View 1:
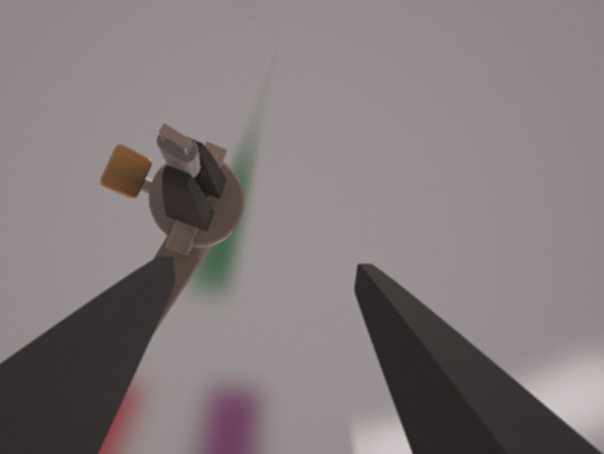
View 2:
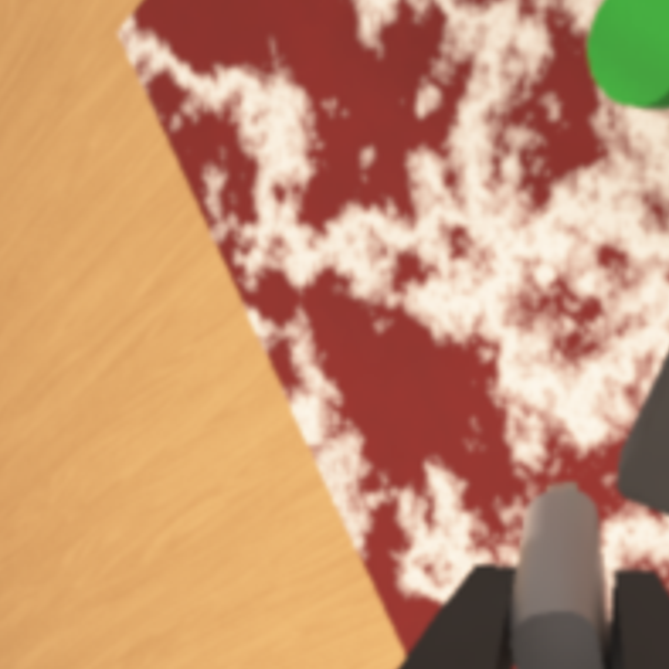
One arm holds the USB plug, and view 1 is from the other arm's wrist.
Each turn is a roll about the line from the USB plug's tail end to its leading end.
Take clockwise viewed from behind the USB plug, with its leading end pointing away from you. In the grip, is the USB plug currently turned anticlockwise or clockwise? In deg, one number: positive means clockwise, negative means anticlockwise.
-10.4

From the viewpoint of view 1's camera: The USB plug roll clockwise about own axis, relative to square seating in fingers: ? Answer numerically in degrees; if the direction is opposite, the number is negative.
10.4
